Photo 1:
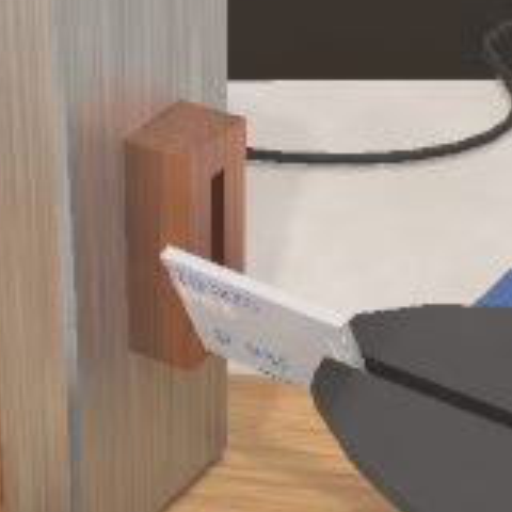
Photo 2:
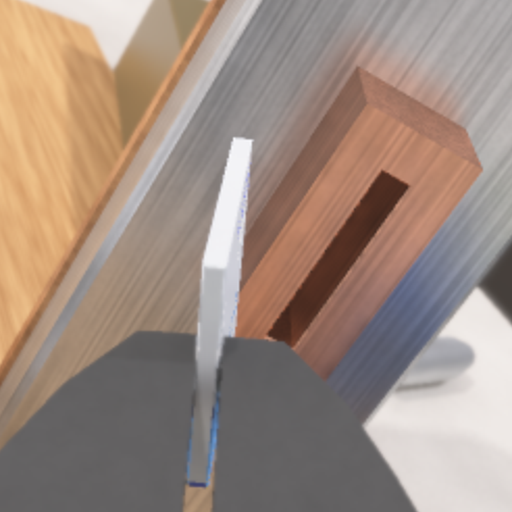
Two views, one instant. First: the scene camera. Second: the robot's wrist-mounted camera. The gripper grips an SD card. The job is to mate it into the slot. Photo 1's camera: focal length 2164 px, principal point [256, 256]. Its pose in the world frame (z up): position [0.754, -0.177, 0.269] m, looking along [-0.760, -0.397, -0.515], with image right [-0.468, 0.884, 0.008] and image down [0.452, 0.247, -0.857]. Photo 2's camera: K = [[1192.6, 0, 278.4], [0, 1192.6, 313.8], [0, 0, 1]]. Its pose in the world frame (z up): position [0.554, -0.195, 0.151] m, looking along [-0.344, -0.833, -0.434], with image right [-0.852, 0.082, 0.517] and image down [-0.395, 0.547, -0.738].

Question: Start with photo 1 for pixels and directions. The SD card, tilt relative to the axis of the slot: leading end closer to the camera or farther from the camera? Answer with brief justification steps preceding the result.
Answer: If it were straight, the SD card would be seen about 63° from end-on
It's seen about 58° from end-on
Its rear end leans 63 - 58 = 5° closer to the camera, so its leading end points farther from the camera
=> Farther
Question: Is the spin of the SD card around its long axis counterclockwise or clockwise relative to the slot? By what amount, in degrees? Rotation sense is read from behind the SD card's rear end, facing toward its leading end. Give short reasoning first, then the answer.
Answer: Across its leading end, its midline runs from [182, 303] to [190, 292]
Matched to the slot, that would run from [181, 301] to [190, 295]
So it's rolled about 26° counterclockwise
=> Counterclockwise, 26 degrees
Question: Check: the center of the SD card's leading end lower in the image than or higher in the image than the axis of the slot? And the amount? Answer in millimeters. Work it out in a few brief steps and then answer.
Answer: Leading end at [186, 298], slot at [218, 246]
Gap along the axis ≈ 2.4 mm
Pushed straight in, it lands at [172, 293]
Its miss has a component of 58.7 px down in the image
Scale that way ≈ 6.55 px/mm
Offset = 58.7 / 6.55 = 9.0 mm
=> Lower, 9.0 mm
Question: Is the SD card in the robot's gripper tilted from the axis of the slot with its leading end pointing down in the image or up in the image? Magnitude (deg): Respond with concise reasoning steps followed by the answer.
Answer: Leading end at [186, 298]
20 mm back along its center line: [293, 342]
If it were straight, that would be at [301, 336]
The difference has a component of 7.8 px down in the image
At about 6.86 px/mm, that's 7.8 / 6.86 = 1.1 mm
Its rear end leans asin(1.1 / 20) = 3° that way, so its leading end points up in the image
=> Up, 3 degrees
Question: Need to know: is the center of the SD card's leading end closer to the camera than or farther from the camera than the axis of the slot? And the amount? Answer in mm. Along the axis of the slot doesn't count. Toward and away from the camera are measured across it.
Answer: Closer, 9.5 mm
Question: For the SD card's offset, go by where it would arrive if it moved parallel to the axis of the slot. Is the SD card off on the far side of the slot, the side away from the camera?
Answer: No
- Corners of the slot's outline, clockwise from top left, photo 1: [211, 178], [224, 168], [224, 311], [212, 322]
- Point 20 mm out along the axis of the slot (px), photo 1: [331, 282]
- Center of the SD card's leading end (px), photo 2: [234, 236]
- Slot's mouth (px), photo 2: [335, 264]
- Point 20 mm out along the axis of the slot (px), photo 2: [350, 357]
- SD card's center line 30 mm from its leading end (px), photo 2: [207, 371]
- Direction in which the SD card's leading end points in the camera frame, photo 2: [0.05, -0.47, 0.88]
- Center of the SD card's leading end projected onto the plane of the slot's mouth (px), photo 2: [234, 227]
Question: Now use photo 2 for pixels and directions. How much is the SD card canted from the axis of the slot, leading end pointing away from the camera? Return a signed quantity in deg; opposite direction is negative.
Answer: 4
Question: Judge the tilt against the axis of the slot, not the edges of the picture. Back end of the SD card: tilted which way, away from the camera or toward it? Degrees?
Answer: Toward the camera, 4°
